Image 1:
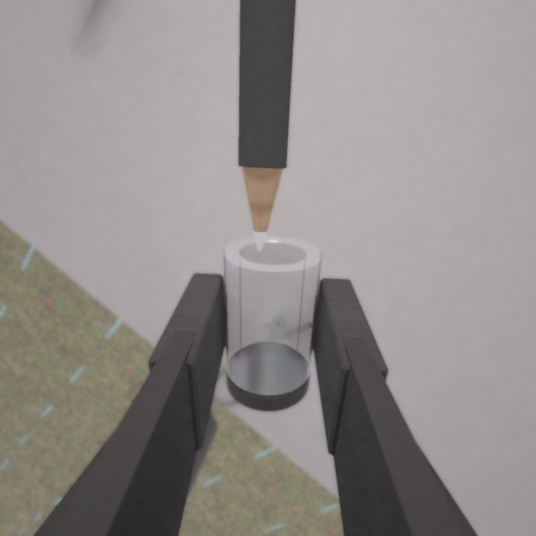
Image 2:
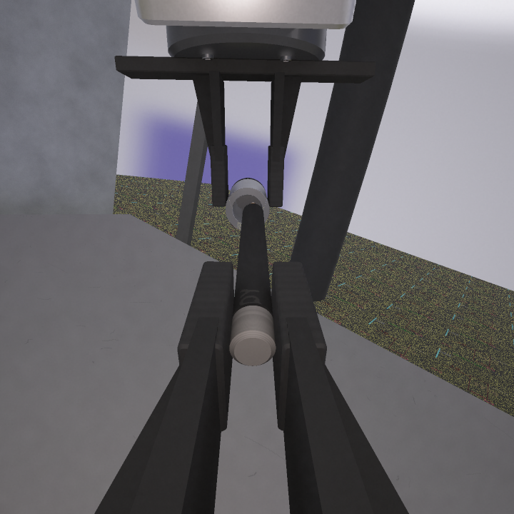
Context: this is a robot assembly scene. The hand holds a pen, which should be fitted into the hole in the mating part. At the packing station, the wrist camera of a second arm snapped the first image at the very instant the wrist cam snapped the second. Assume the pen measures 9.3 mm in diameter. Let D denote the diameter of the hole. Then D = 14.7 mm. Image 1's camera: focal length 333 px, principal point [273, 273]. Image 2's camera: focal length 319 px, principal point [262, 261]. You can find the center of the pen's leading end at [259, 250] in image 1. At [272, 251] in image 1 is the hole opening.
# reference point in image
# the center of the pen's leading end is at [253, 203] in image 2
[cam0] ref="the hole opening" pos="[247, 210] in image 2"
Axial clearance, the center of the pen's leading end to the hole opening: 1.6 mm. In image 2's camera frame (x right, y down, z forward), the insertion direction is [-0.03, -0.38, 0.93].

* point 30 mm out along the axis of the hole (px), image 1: [278, 99]
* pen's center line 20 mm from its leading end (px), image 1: [263, 148]
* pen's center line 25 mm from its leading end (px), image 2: [253, 219]
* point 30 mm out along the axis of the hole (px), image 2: [246, 226]
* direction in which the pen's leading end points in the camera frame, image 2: [-0.02, -0.45, 0.89]
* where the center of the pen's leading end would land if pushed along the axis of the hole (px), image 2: [253, 202]
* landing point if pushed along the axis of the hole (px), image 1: [259, 257]

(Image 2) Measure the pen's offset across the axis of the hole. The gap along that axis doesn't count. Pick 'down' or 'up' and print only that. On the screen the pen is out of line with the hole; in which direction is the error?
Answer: up

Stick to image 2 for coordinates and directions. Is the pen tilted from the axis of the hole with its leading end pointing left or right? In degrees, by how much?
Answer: 0.5° right

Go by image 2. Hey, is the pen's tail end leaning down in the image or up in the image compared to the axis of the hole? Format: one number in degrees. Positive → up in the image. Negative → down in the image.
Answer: -4.5

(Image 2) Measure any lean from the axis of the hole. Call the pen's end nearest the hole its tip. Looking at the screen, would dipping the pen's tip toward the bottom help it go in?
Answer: Yes

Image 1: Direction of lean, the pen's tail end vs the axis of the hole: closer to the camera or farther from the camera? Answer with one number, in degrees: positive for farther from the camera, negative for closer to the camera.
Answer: 4.5

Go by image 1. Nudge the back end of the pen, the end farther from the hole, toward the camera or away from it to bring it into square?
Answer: Toward the camera
